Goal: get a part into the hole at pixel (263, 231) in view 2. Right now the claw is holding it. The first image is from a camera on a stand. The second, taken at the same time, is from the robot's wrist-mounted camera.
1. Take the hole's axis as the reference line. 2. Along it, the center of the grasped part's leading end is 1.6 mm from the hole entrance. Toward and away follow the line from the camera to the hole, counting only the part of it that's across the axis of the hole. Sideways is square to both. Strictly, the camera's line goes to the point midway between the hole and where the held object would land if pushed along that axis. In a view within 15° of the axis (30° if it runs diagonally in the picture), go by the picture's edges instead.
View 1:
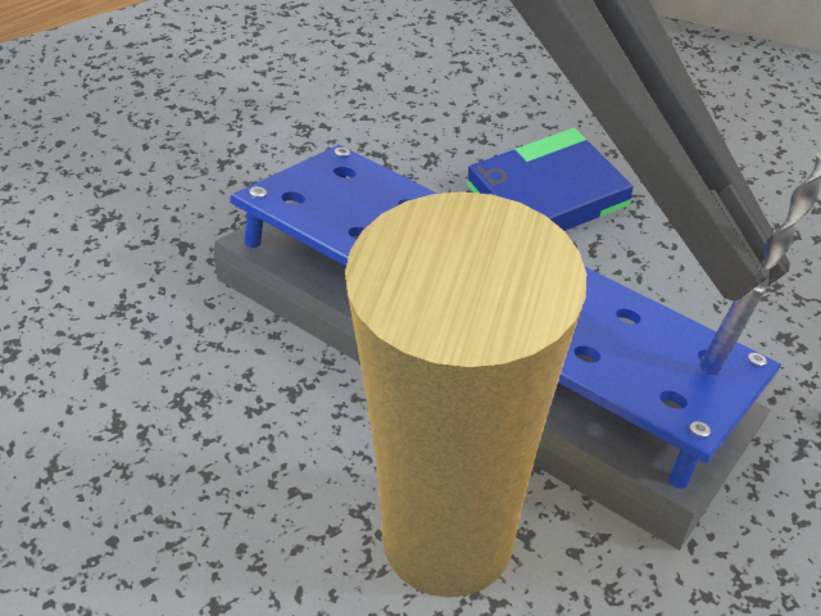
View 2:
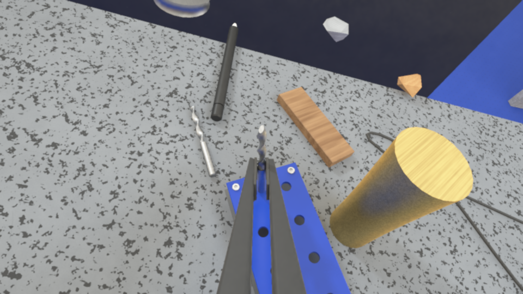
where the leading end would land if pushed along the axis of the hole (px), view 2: (261,191)
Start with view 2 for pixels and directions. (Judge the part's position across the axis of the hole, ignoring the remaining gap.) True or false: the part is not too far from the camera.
False
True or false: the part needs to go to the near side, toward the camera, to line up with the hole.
True
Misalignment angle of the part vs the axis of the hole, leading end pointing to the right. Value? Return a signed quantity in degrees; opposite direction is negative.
0
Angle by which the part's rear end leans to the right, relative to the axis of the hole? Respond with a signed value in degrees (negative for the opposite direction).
0
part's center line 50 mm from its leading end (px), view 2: (261,146)
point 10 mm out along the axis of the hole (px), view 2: (263,227)
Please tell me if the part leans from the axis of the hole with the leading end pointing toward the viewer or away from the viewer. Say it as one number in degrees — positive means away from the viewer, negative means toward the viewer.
-6
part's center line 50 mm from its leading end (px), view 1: (793,215)
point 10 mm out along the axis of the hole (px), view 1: (638,286)
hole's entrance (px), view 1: (628,316)
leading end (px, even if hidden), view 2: (261,190)
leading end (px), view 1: (708,369)
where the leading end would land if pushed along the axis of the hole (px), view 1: (706,373)
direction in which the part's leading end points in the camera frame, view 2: [0.00, 0.58, 0.81]
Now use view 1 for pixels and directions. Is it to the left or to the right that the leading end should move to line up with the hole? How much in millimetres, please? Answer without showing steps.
left, 24.3 mm
